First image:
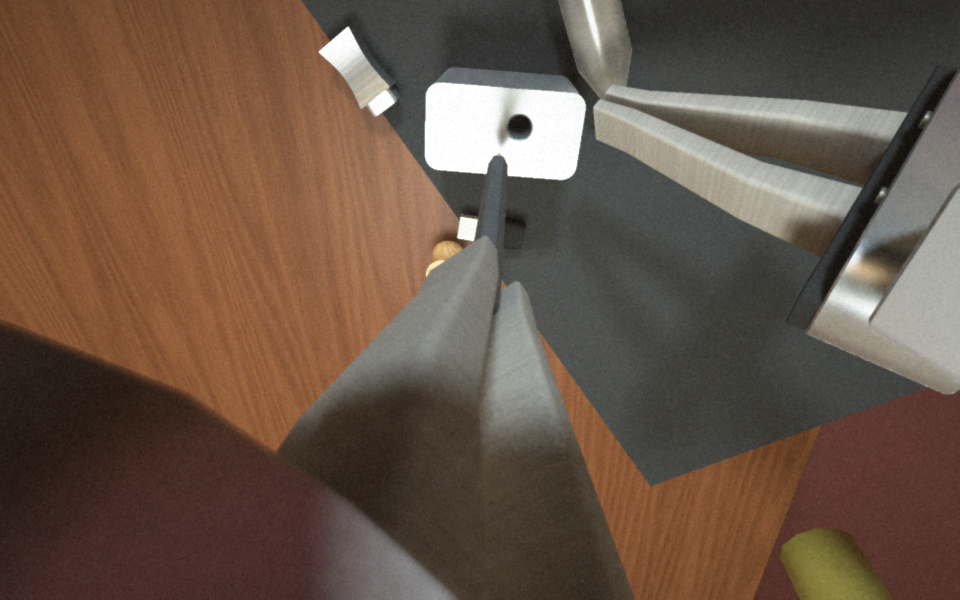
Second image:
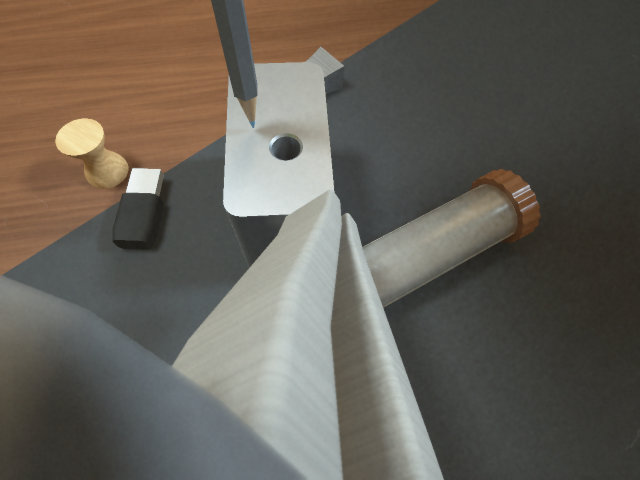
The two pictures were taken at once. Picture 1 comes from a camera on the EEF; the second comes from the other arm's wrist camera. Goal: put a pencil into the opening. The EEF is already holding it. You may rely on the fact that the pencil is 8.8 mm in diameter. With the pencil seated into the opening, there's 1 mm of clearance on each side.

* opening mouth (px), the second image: [286, 146]

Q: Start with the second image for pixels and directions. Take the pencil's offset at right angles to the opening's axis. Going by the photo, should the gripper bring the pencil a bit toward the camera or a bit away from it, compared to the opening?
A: A bit toward the camera, 9.3 mm.

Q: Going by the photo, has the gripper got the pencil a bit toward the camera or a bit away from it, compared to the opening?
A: A bit away from the camera, 9.3 mm.
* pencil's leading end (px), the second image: [253, 127]
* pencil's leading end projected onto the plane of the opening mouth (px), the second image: [254, 130]
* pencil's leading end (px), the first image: [499, 153]
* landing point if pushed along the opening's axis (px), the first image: [499, 152]
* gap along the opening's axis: 1.9 mm

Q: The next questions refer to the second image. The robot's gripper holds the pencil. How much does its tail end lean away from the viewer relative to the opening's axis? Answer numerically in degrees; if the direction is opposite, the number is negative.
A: 0

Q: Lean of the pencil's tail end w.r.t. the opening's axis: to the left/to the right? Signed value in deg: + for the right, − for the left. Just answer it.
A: 0
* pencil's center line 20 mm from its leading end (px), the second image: [244, 85]

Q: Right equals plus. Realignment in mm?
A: 10.8 mm

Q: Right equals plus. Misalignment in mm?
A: -10.8 mm
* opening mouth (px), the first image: [519, 127]
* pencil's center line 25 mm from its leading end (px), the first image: [497, 169]
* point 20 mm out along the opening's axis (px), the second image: [282, 108]
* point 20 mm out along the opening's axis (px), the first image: [520, 138]
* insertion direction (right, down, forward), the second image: [-0.02, 0.43, 0.90]

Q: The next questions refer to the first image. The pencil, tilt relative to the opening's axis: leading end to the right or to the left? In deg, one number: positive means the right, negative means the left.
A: 0

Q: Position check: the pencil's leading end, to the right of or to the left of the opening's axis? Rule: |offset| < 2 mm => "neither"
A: left
